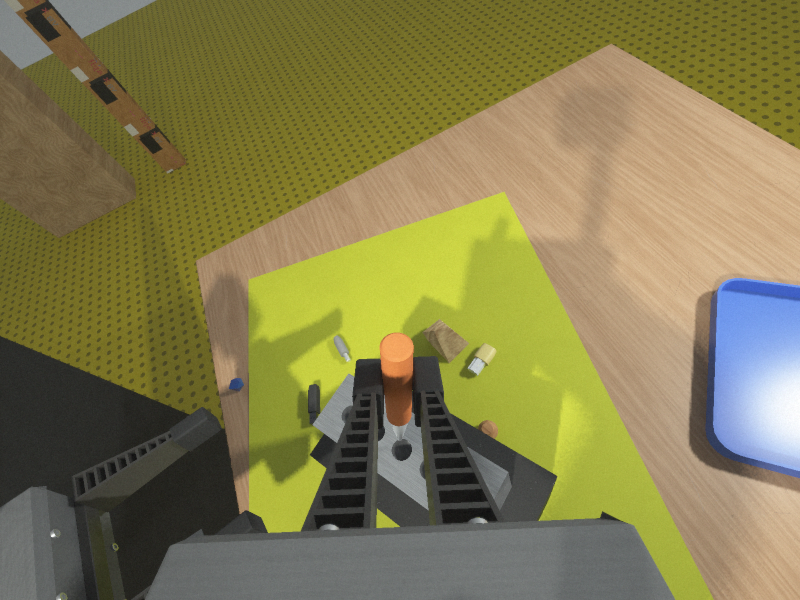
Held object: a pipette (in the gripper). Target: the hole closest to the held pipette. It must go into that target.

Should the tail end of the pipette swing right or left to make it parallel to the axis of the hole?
Left
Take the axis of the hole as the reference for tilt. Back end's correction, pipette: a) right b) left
b
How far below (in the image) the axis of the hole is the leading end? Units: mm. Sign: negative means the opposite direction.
-4.6
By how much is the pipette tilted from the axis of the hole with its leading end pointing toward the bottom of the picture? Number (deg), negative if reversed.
5
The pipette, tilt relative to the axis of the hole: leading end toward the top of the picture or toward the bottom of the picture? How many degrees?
Down, 5°
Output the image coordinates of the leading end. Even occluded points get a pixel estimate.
(399, 439)
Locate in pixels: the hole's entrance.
(401, 449)
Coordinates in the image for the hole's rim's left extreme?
(391, 450)
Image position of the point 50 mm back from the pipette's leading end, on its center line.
(398, 404)
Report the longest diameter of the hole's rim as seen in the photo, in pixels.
22 px
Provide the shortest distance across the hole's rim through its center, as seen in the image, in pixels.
20 px
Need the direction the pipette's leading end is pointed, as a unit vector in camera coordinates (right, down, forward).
[0.01, 0.59, 0.81]
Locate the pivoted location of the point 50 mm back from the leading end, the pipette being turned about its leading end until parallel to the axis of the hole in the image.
(372, 414)
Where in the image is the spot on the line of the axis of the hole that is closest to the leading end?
(399, 447)
